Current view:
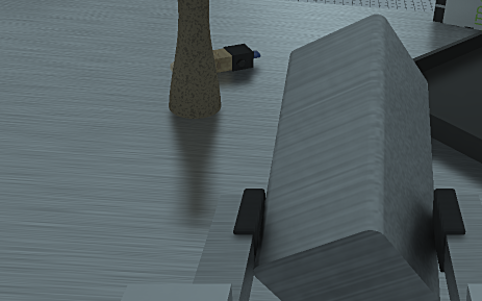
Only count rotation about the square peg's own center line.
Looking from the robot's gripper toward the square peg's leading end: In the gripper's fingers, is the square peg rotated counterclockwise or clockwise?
Counterclockwise
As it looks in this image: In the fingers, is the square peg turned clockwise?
No
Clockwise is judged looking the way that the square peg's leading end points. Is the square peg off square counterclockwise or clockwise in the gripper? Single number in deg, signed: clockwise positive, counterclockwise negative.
-30
